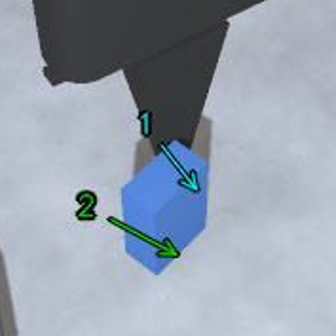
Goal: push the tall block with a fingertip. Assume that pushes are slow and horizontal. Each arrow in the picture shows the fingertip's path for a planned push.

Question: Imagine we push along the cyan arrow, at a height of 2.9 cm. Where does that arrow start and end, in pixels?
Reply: From (161, 144) to (196, 189)

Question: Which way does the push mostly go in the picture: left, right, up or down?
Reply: down

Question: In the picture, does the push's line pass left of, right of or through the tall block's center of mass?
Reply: Right of it

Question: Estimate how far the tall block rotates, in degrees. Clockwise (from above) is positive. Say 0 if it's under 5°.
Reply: 43
